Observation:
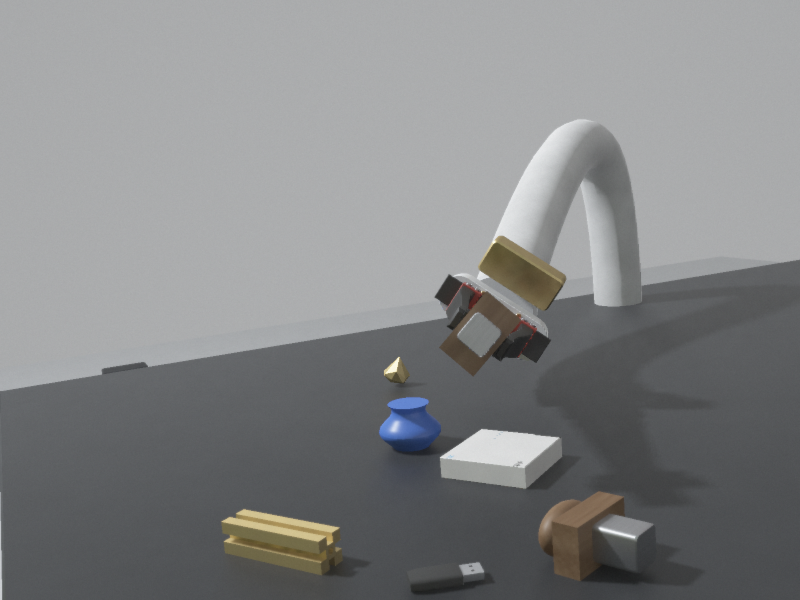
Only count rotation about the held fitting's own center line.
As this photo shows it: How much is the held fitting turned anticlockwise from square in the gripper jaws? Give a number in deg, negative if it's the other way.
-7
